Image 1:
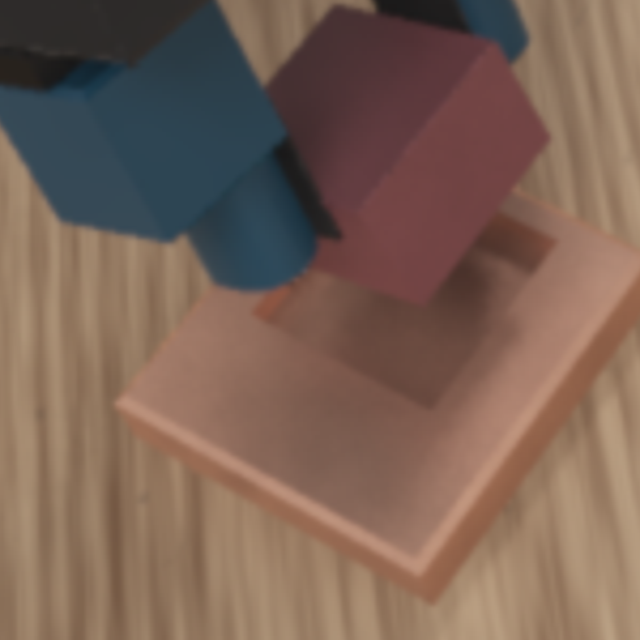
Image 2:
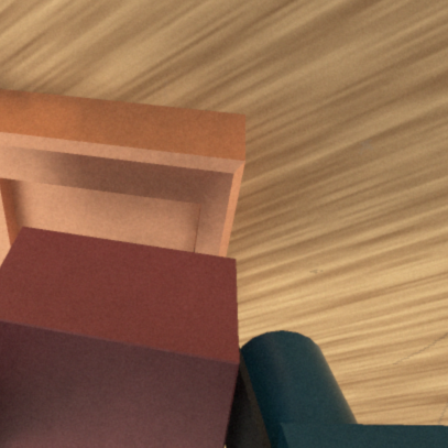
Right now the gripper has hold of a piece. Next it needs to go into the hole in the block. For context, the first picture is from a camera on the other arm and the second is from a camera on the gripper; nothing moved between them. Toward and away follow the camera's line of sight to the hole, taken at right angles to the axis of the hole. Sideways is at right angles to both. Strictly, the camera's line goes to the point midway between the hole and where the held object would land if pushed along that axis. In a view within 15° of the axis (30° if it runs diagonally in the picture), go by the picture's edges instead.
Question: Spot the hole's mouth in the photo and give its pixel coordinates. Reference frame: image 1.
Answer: (405, 277)
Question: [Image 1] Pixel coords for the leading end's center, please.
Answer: (409, 197)
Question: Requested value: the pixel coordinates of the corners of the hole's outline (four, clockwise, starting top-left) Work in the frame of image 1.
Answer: (381, 152), (559, 240), (431, 411), (250, 314)
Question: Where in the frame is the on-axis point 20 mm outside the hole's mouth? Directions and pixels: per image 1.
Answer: (379, 205)
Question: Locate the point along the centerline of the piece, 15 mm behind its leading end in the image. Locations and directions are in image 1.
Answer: (364, 130)
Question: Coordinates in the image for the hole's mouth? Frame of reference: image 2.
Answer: (98, 253)
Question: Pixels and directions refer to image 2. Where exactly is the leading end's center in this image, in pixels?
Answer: (119, 325)
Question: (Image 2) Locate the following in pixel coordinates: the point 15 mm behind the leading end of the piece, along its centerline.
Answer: (103, 398)
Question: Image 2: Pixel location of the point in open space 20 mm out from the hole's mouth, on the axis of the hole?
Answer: (75, 355)
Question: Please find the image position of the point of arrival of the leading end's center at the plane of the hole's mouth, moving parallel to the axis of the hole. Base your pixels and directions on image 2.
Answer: (131, 256)
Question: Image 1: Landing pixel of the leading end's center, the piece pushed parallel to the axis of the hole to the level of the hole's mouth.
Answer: (426, 246)
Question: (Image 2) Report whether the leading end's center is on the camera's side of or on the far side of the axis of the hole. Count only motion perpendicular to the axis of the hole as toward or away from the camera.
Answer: camera's side
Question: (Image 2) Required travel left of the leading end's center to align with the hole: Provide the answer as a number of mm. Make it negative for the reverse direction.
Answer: 6
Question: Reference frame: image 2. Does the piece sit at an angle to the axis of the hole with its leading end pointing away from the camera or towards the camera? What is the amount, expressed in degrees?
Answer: 18° away
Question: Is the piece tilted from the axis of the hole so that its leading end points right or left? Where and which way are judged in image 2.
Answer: right
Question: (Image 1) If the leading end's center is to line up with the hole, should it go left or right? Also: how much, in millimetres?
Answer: 5 mm left
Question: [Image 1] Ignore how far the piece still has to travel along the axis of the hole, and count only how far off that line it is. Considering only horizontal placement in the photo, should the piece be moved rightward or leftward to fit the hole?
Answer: It should be moved leftward.
